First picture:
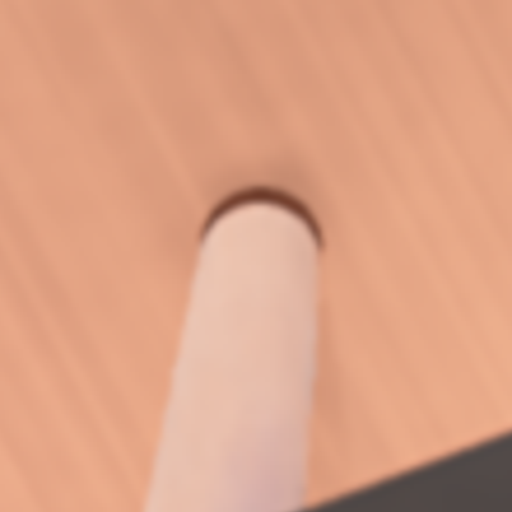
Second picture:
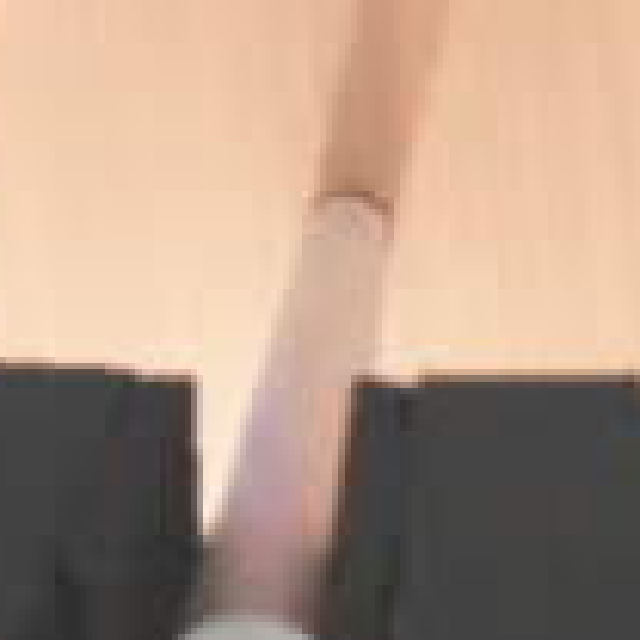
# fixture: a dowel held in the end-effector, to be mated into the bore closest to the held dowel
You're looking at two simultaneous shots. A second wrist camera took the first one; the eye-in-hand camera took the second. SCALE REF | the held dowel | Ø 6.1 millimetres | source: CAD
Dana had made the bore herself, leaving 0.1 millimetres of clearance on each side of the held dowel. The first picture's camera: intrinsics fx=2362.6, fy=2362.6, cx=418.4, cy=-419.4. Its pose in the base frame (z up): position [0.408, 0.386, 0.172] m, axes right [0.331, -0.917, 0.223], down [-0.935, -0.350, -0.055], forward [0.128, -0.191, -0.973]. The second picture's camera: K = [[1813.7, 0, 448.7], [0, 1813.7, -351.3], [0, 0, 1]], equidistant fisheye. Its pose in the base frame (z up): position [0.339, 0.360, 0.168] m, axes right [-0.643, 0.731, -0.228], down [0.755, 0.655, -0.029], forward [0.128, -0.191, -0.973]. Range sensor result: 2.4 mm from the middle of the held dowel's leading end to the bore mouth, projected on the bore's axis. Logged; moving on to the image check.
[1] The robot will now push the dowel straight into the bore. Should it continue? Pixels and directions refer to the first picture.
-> Yes. It's lined up and straight, so slide it straight in.
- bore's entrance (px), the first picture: (261, 247)
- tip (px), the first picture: (259, 264)
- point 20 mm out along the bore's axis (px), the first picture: (239, 403)
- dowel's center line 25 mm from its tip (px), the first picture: (230, 479)
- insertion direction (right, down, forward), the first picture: [-0.02, -0.05, 1.00]
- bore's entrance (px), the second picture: (349, 230)
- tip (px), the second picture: (346, 238)
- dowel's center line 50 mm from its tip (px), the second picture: (282, 543)
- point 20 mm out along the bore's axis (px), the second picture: (330, 316)
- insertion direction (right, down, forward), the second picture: [0.00, 0.06, 1.00]
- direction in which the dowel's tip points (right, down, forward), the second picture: [0.00, 0.06, 1.00]
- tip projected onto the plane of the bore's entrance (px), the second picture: (348, 229)
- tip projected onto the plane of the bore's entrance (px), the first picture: (261, 248)
